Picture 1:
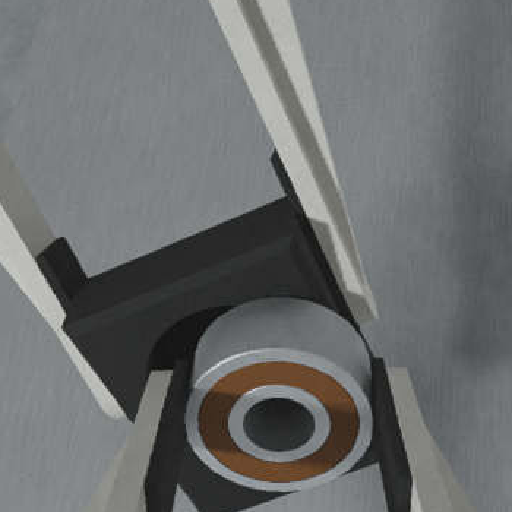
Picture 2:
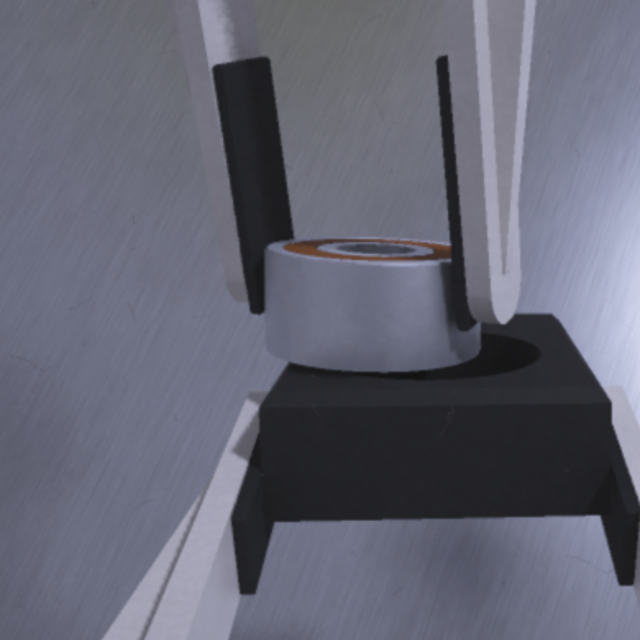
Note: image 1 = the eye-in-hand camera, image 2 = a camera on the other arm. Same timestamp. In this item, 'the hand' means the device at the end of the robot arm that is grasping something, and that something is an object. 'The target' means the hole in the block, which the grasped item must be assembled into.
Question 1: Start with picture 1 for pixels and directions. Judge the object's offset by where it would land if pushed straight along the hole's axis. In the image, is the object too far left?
No

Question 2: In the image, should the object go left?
Yes

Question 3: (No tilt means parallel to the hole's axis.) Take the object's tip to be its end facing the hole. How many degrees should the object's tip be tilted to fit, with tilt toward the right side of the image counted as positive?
-2°

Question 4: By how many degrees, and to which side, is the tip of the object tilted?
2° to the right

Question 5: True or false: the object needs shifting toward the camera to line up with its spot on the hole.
False

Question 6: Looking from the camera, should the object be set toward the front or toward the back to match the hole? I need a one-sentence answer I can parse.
It should be set toward the back.
